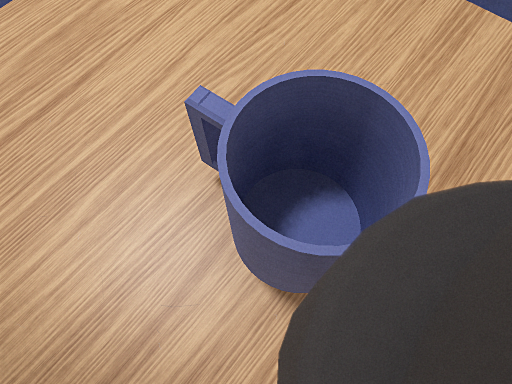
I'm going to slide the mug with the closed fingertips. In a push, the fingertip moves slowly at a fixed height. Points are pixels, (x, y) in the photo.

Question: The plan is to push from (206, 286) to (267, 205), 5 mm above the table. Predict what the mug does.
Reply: It slides, and turns clockwise by about 35° (seen from above).
